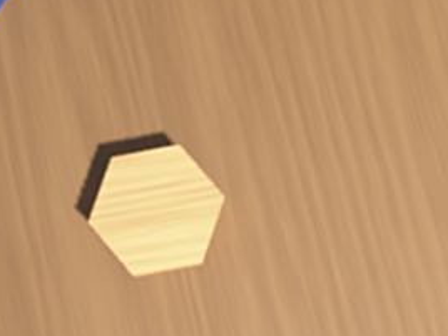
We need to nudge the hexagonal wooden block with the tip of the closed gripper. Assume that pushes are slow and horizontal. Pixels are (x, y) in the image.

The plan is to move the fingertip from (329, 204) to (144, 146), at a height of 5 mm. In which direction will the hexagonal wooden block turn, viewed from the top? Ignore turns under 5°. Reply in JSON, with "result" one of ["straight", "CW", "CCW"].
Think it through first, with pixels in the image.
In the image, it goes mostly left.
The center of mass is at (157, 211).
The push's line passes above the center of mass.
Pushing left, above the center of mass, turns it counterclockwise.
Answer: {"result": "CCW"}
